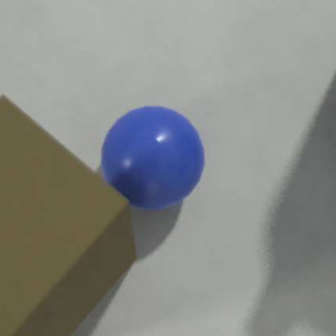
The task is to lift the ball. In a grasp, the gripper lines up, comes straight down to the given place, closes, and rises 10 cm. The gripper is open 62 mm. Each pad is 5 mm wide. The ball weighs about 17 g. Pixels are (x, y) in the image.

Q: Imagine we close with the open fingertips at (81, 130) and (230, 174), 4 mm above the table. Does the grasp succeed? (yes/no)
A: yes
